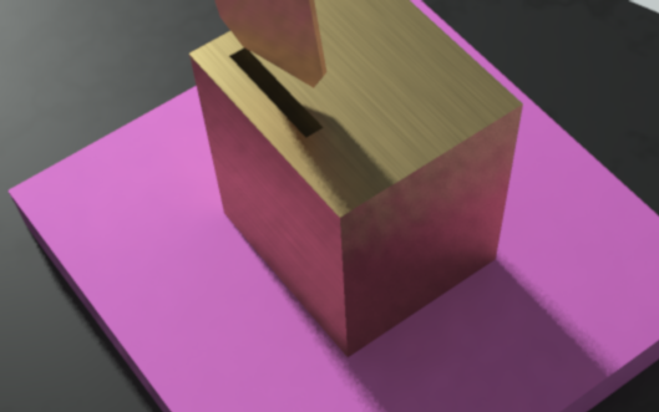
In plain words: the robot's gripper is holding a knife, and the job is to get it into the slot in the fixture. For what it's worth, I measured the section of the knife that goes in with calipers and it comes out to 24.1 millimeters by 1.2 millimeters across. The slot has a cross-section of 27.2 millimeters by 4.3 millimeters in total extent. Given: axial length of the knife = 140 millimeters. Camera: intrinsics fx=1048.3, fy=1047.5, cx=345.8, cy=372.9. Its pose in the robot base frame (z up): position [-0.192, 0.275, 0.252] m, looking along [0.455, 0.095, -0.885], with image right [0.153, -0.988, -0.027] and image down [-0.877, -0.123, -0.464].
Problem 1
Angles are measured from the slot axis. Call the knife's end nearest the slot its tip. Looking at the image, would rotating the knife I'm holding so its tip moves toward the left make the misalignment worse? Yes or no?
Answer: No
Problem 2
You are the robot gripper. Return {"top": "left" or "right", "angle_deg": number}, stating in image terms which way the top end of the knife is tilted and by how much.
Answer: {"top": "left", "angle_deg": 4}
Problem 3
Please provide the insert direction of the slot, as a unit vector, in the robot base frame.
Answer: [0.00, 0.00, -1.00]
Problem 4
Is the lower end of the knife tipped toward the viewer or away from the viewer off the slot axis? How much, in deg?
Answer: 14° away
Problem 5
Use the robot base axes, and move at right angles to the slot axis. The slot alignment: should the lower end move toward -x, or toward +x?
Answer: -x
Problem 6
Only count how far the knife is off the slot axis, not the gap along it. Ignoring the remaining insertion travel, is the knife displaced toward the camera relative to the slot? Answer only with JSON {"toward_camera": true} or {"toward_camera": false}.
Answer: {"toward_camera": false}
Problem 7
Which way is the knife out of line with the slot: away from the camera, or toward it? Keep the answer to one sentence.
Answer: It is out of line away from the camera.
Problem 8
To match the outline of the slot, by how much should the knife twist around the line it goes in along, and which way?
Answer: Clockwise, 18°.
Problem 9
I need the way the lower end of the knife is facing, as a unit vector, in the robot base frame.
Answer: [0.25, -0.01, -0.97]
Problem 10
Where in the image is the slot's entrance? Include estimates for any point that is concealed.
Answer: (275, 91)
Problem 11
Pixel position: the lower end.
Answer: (278, 65)
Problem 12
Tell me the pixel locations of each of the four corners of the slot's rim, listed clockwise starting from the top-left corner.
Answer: (228, 55), (245, 46), (323, 127), (305, 138)
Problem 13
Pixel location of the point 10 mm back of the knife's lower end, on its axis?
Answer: (271, 38)
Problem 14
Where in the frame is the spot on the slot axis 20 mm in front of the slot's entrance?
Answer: (265, 13)
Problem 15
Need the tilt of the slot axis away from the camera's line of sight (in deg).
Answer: 43
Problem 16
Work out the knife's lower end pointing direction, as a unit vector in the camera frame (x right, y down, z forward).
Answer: [0.07, 0.23, 0.97]
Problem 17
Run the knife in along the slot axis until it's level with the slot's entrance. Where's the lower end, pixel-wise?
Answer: (280, 80)
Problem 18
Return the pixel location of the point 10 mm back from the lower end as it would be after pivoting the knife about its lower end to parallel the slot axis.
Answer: (274, 27)
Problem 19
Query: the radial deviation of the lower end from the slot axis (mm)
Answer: 3
